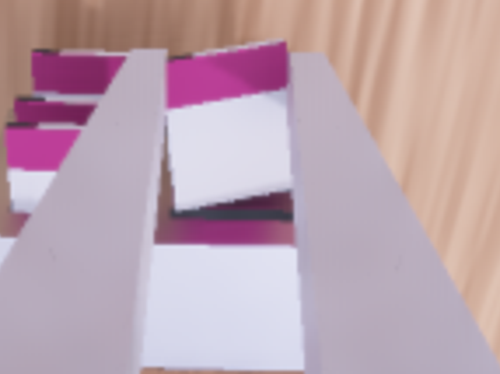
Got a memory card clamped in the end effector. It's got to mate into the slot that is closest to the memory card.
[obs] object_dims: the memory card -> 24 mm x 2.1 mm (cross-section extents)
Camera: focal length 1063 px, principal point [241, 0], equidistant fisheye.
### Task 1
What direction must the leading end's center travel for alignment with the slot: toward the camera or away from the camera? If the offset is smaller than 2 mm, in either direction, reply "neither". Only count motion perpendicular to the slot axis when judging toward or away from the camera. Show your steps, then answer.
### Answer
Leading end at [234, 197], slot at [233, 214]
Gap along the axis ≈ 1.9 mm
Pushed straight in, it lands at [233, 205]
Its miss has a component of 9.3 px away from the camera
Scale that way ≈ 2.99 px/mm
Offset = 9.3 / 2.99 = 3.1 mm
=> toward
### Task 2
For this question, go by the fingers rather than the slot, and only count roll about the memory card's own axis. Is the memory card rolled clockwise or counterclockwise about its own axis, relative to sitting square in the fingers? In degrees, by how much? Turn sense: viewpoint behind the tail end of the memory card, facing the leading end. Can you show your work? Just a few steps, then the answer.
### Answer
Across its leading end, its midline runs from [175, 209] to [291, 186]
Square in the fingers, that would run from [173, 200] to [294, 194]
So it's rolled about 16° counterclockwise
=> counterclockwise, 16 degrees
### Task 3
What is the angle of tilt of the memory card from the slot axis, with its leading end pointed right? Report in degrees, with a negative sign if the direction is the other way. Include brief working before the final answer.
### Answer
Leading end at [234, 197]
30 mm back along its center line: [224, 60]
If it were straight, that would be at [238, 65]
The difference has a component of 14.5 px left
At about 5.41 px/mm, that's 14.5 / 5.41 = 2.7 mm
Its tail end leans asin(2.7 / 30) = 5° that way, so its leading end points right
=> 5
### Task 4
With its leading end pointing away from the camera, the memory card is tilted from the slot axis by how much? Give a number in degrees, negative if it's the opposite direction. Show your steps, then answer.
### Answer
If it were straight, the memory card would be seen about 54° from end-on
It's seen about 59° from end-on
Its tail end leans 59 - 54 = 5° away from the camera, so its leading end points toward the camera
=> -5
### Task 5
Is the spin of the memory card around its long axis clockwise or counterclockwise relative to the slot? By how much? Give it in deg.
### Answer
counterclockwise, 16 degrees
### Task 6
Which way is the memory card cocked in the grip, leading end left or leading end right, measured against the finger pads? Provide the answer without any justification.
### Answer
right
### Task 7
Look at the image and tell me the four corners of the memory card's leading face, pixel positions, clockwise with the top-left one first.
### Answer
[174, 206], [289, 183], [293, 188], [176, 212]
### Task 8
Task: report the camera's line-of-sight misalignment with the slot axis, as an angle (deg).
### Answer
53 degrees
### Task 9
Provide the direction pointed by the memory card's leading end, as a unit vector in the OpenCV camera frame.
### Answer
[0.06, 0.93, 0.36]
